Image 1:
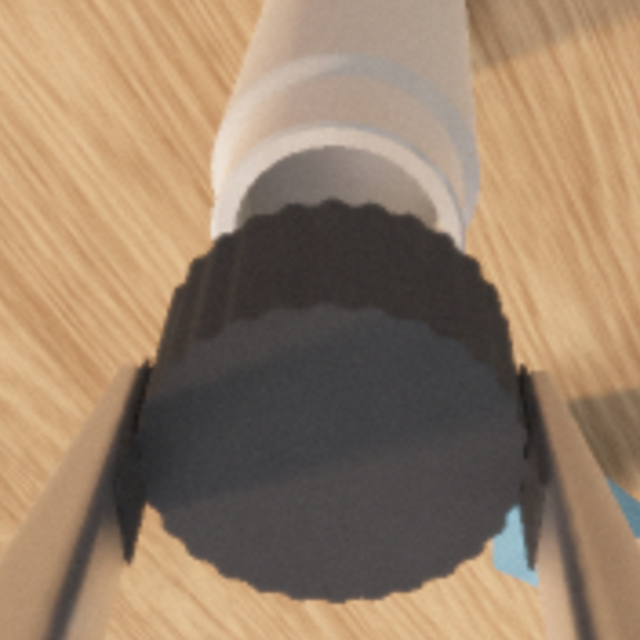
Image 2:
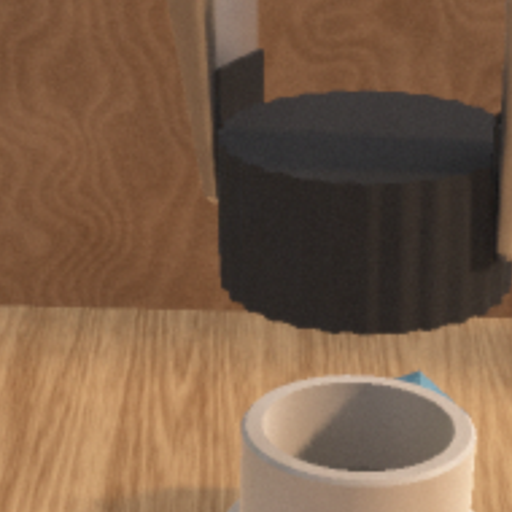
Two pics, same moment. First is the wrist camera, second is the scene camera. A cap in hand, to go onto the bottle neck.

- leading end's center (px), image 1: (337, 353)
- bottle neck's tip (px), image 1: (338, 243)
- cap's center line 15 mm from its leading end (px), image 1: (334, 425)
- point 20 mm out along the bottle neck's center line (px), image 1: (328, 316)
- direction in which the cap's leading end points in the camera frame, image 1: [0.00, -0.60, 0.80]
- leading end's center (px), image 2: (365, 277)
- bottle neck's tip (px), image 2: (358, 425)
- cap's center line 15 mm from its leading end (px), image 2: (367, 185)
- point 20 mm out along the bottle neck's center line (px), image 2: (364, 311)
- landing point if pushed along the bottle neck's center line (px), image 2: (359, 415)
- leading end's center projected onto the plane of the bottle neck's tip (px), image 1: (347, 260)
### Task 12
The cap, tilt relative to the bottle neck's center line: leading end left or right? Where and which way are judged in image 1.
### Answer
left
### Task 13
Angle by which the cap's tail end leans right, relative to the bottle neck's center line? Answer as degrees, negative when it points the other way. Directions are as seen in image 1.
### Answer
2
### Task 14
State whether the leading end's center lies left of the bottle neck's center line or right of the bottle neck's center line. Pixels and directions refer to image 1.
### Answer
right
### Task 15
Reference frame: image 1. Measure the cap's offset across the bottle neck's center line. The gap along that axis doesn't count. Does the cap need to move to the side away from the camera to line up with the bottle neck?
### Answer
No
